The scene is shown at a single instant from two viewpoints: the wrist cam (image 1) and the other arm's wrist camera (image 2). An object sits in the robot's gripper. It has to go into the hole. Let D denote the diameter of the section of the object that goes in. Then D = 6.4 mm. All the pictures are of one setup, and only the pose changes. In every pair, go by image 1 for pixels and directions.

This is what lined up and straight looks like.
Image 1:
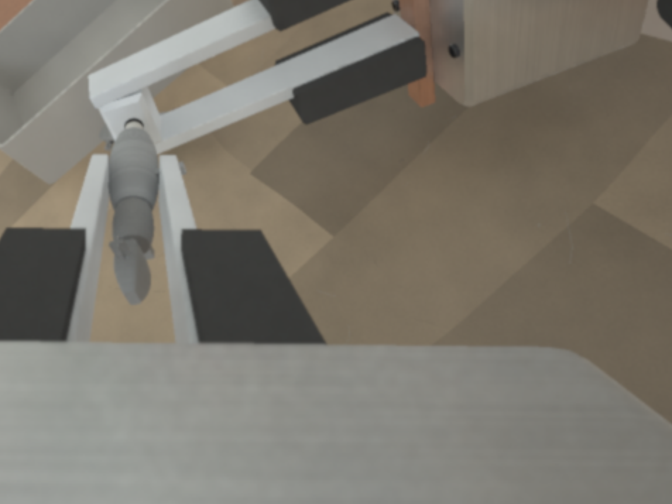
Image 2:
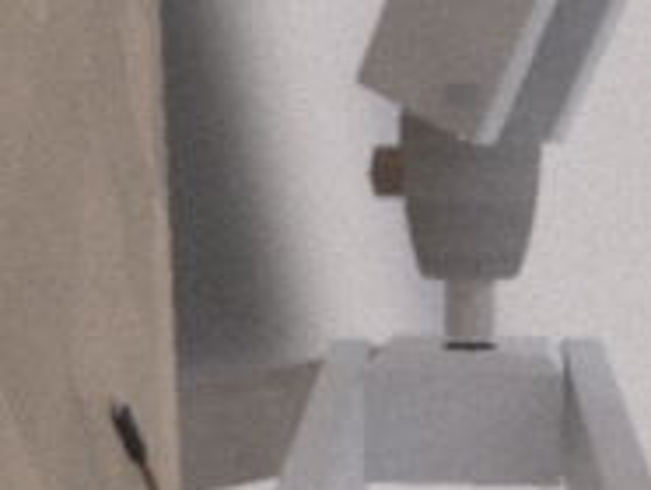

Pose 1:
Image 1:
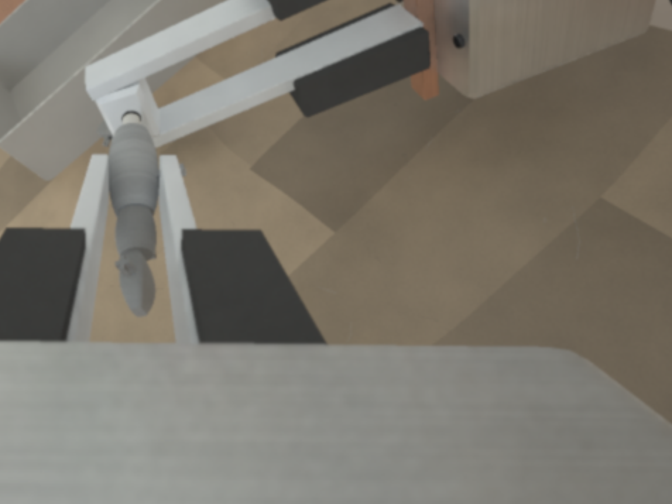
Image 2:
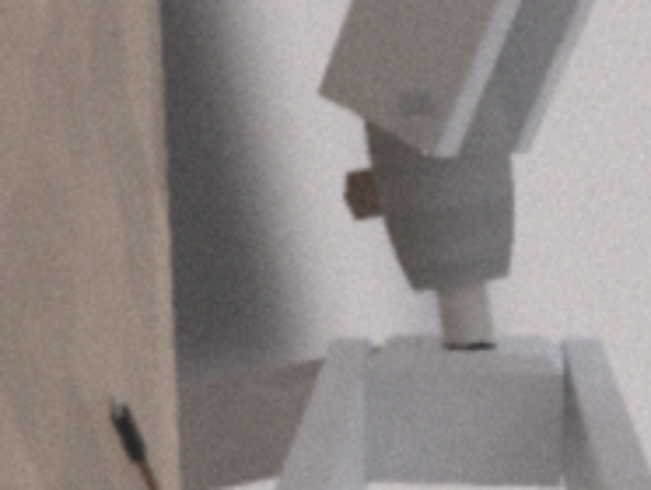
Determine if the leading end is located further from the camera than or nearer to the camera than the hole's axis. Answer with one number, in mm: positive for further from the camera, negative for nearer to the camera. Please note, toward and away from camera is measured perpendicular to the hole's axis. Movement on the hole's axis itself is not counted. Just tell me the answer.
0.0

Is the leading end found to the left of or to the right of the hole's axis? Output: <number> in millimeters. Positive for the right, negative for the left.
-0.1

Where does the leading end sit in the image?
[131, 119]

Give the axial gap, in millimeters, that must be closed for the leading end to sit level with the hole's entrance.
0.7 mm
